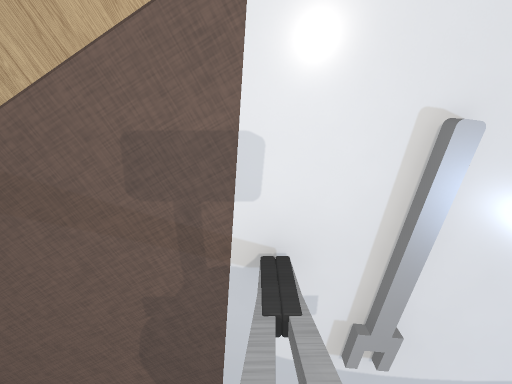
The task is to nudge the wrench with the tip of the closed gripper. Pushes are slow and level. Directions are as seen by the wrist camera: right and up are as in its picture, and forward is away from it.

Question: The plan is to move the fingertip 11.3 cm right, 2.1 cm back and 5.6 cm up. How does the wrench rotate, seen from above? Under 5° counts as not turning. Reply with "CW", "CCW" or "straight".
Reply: CW
